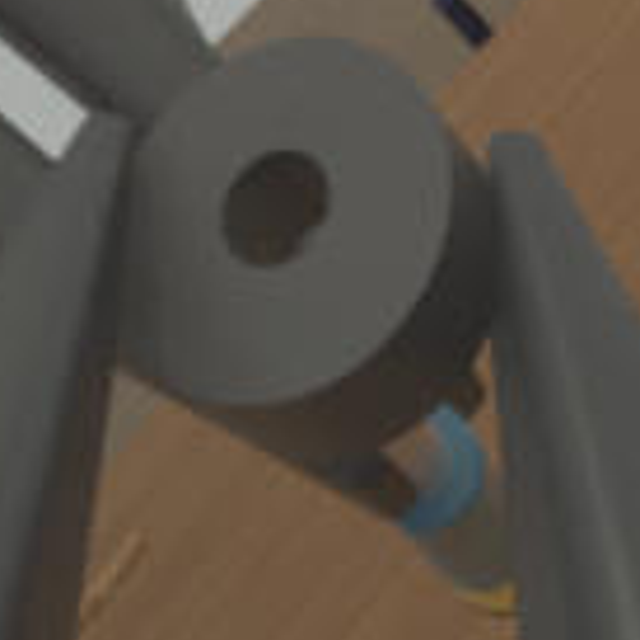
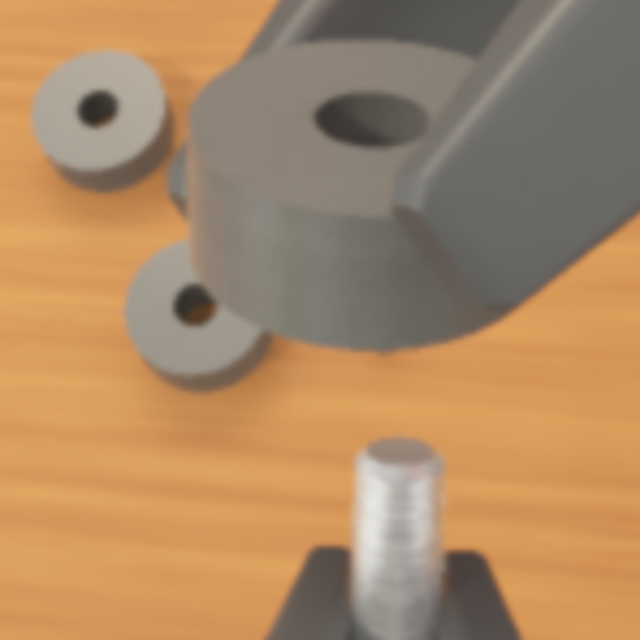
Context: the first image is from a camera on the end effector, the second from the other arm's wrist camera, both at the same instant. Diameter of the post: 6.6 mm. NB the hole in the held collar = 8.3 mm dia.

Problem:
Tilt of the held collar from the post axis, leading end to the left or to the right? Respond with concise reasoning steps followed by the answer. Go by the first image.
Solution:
Leading end at (338, 271)
10 mm back along its center line: (279, 211)
If it were straight, that would be at (310, 230)
The difference has a component of 32.0 px to the left
At about 14.4 px/mm, that's 32.0 / 14.4 = 2.2 mm
Its rear end leans asin(2.2 / 10) = 13° that way, so its leading end points to the right
=> Right

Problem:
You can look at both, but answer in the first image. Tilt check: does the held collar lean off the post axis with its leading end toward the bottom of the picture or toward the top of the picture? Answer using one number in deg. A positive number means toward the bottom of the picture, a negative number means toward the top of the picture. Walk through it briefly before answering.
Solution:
Leading end at (338, 271)
10 mm back along its center line: (279, 211)
If it were straight, that would be at (310, 230)
The difference has a component of 22.8 px toward the top of the picture
At about 15.12 px/mm, that's 22.8 / 15.12 = 1.5 mm
Its rear end leans asin(1.5 / 10) = 9° that way, so its leading end points toward the bottom of the picture
=> 9

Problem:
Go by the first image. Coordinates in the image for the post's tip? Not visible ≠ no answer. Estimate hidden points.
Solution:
(313, 323)

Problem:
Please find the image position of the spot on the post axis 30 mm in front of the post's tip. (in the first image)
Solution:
(223, 207)

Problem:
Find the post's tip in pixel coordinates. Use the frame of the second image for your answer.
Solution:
(400, 451)

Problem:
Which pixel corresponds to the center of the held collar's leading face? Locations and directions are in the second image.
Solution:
(366, 247)

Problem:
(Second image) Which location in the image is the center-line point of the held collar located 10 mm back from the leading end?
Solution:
(372, 128)

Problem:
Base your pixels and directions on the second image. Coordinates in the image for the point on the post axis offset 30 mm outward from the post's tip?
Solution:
(411, 46)

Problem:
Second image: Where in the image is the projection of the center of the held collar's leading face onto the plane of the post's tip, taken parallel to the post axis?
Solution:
(361, 429)

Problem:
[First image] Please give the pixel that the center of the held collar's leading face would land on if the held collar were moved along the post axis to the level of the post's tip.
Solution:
(371, 321)

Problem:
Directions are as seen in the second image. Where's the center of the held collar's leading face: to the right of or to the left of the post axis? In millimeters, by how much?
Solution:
2.9 mm left

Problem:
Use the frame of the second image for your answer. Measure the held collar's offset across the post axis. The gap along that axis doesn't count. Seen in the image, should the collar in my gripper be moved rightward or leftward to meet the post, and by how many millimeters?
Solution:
Rightward, 2.9 mm

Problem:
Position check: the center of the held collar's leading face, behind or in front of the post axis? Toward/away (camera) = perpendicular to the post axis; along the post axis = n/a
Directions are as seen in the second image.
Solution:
Behind

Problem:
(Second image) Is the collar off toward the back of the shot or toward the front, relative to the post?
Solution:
Toward the back
